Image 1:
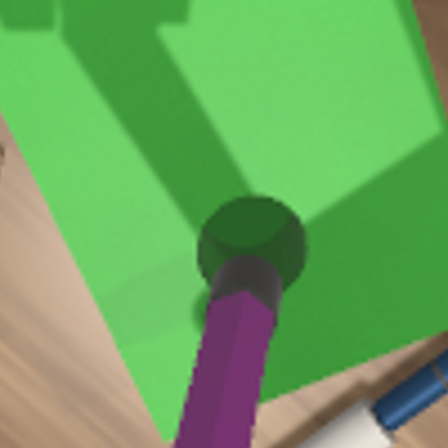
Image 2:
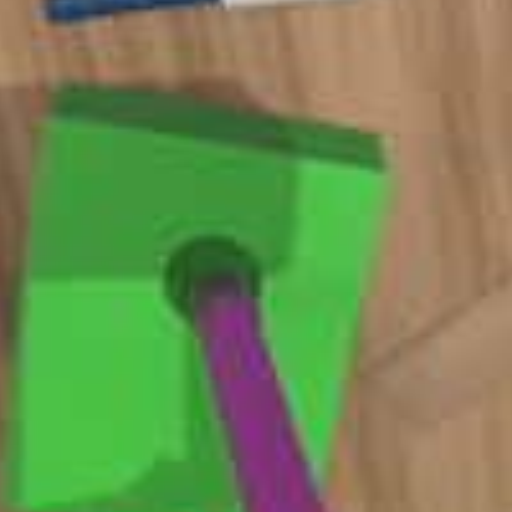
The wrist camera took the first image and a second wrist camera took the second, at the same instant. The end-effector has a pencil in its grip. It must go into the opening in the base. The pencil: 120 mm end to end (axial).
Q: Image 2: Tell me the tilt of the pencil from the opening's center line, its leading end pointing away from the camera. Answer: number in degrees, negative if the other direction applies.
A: 0
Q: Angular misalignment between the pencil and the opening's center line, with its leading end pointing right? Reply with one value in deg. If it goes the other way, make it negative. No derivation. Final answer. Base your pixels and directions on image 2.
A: -9
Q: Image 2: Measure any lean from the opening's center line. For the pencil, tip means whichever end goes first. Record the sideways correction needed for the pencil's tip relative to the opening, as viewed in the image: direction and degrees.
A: Right, 9°
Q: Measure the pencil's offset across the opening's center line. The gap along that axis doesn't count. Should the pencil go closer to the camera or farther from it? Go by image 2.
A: Farther
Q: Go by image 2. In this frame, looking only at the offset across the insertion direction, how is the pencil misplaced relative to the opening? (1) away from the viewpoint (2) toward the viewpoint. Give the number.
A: 2
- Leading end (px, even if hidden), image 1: [248, 285]
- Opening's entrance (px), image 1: [252, 250]
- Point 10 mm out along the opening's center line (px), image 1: [255, 276]
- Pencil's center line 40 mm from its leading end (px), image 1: [216, 432]
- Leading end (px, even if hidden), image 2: [221, 296]
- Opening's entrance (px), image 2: [212, 283]
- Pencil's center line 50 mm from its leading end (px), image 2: [264, 443]
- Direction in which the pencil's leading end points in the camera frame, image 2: [-0.18, -0.46, 0.87]
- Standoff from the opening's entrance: 9 mm
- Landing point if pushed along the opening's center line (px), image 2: [223, 277]
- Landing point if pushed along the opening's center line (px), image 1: [245, 262]
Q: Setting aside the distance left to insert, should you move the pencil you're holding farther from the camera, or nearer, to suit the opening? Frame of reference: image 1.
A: Nearer
